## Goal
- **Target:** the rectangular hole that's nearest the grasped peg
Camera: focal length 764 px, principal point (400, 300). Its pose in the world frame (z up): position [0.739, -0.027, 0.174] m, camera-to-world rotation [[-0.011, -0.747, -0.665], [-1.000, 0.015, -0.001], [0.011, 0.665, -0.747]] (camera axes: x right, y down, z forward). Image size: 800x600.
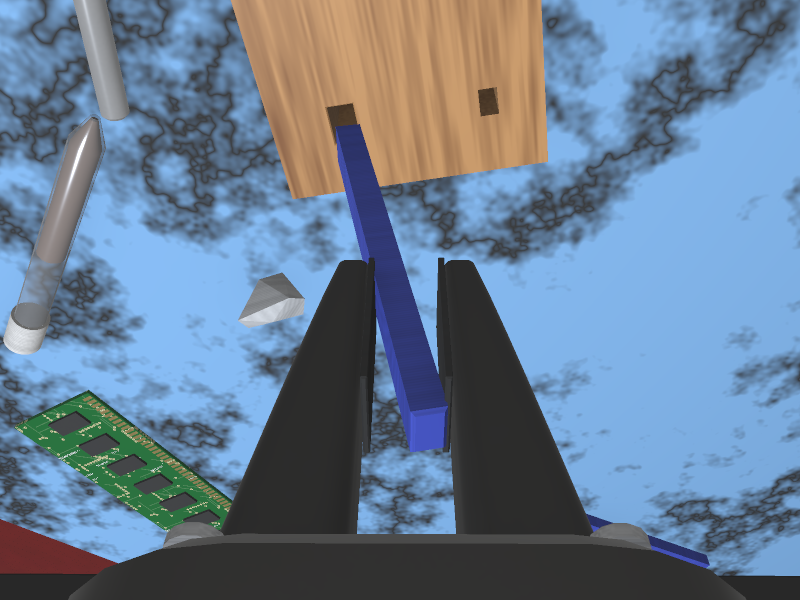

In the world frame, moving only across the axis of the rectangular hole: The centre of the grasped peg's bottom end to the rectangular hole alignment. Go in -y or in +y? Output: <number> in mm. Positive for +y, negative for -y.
1.3
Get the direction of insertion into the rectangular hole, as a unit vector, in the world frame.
[0.00, 0.00, -1.00]
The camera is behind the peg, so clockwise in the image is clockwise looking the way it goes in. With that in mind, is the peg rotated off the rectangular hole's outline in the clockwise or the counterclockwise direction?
It's rotated off in the clockwise direction.
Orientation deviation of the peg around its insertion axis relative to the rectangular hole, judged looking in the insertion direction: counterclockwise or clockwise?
clockwise
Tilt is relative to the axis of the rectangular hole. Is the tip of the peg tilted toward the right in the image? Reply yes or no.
no
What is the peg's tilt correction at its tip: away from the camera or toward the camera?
The tip needs 2° toward the camera.
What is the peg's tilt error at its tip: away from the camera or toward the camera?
The tip is off by 2° away from the camera.
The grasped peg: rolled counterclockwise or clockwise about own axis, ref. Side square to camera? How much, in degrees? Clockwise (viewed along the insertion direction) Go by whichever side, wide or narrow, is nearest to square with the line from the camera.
11° clockwise
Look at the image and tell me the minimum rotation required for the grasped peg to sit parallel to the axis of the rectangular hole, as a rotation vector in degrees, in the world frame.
[-10, -1, 0]
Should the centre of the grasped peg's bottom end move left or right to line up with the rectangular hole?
Left
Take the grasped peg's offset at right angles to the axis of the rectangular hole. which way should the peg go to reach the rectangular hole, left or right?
left
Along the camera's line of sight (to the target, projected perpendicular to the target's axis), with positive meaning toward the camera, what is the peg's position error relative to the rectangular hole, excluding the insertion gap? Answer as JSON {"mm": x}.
{"mm": 0.8}
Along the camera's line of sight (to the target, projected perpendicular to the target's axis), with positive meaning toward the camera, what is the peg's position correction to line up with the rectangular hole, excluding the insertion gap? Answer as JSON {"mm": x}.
{"mm": -0.8}
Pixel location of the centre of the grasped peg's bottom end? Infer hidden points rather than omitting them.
(348, 141)
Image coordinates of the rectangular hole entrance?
(344, 124)
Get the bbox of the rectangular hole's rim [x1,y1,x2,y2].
[326, 103, 361, 144]
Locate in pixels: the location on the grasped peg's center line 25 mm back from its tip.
(367, 208)
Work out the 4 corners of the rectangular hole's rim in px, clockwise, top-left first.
(326, 108), (352, 103), (361, 140), (335, 144)
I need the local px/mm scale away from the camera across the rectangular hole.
4.2
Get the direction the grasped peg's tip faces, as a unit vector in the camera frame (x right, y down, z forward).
[-0.19, -0.64, 0.75]
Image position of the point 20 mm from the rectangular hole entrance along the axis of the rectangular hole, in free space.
(339, 175)
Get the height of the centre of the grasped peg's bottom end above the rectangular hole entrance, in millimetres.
8.4
